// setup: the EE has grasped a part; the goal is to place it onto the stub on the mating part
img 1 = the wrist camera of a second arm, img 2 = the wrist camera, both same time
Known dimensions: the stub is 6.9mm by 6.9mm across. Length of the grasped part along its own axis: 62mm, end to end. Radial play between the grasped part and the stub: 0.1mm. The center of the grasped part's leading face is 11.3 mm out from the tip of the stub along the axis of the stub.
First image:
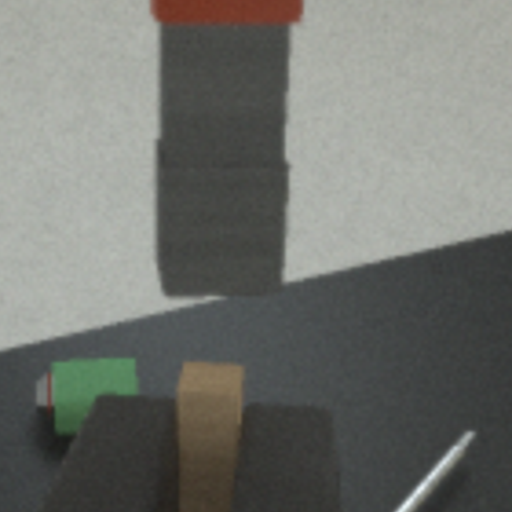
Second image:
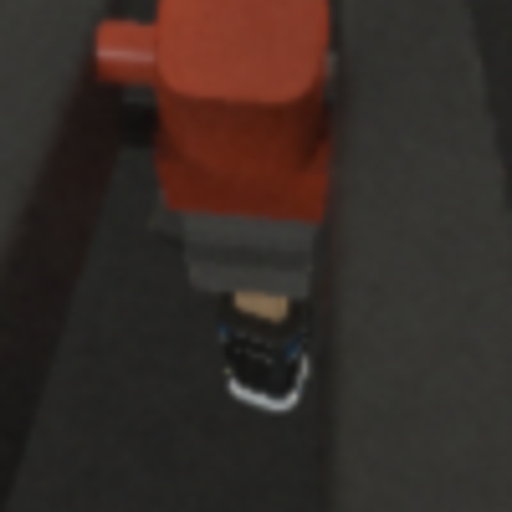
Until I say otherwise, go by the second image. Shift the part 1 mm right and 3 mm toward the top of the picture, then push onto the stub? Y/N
No. Turn the part 12 deg clockwise, as seen from its rear end. Then make that move, and push it straight on.
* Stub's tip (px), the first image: (211, 377)
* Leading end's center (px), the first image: (216, 274)
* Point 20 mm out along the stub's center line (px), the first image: (215, 207)
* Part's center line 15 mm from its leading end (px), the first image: (219, 141)
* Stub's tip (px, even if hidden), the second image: (262, 232)
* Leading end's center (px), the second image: (254, 233)
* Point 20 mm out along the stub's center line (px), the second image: (260, 188)
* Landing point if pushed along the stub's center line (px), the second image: (255, 255)
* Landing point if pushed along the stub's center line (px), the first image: (213, 366)
